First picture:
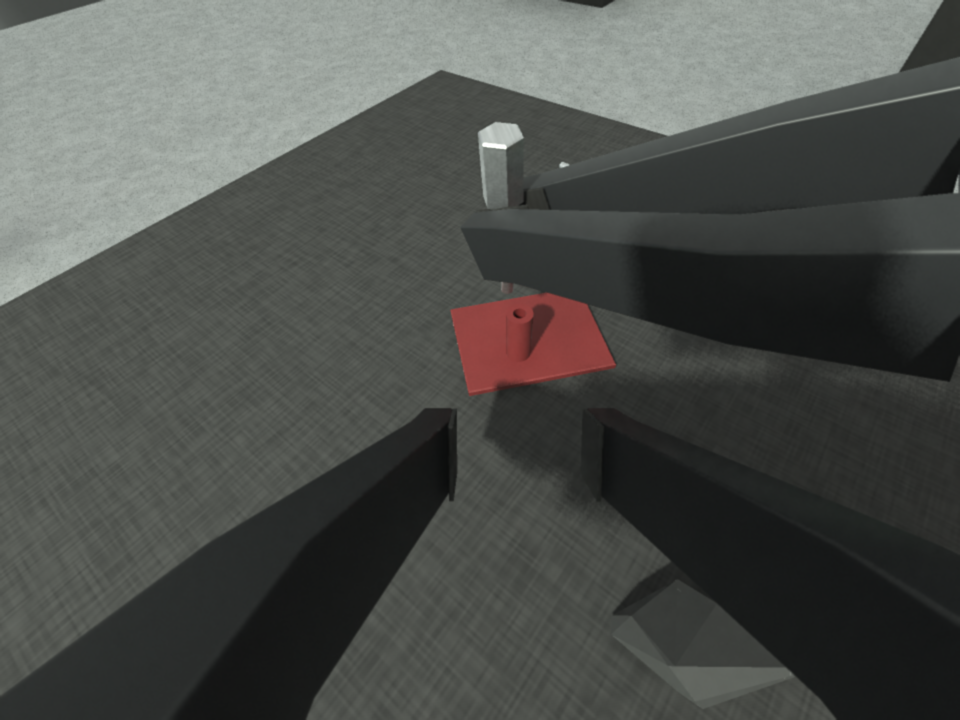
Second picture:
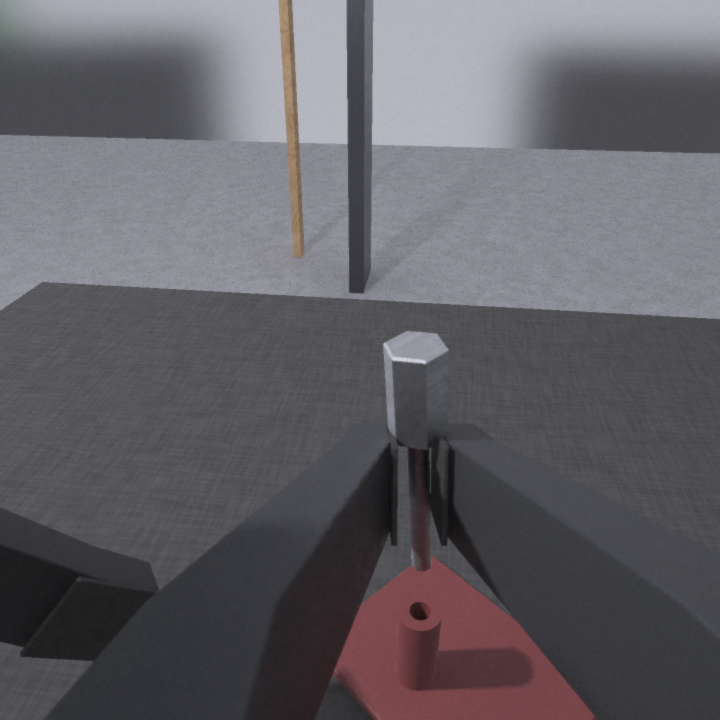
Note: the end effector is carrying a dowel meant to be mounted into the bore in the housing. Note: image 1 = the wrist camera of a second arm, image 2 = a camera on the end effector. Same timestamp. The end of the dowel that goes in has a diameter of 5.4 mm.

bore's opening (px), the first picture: (519, 313)
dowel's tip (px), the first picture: (507, 289)
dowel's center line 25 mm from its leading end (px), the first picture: (505, 246)
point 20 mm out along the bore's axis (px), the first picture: (520, 280)
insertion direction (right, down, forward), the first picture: [0.05, 0.60, 0.80]
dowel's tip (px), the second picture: (421, 564)
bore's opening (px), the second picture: (419, 611)
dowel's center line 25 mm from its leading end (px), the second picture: (419, 498)
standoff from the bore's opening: 11.1 mm
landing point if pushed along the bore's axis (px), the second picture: (419, 591)
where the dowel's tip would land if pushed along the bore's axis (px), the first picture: (507, 307)
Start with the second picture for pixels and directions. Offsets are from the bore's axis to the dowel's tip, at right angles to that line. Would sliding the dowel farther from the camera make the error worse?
Yes
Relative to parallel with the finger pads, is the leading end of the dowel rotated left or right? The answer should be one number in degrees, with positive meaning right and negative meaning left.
4
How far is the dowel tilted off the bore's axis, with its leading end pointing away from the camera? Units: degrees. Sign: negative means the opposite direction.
1
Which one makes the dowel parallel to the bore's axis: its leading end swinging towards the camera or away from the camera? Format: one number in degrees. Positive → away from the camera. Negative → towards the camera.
-1
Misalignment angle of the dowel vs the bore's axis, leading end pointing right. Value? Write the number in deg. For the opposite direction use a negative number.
4
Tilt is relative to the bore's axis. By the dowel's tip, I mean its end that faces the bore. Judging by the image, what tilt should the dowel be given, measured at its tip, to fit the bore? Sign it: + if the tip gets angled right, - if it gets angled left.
-4°
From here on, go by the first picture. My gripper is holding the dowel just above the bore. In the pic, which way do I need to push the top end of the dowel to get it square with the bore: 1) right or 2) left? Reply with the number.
1
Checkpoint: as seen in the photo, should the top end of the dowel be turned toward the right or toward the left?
right
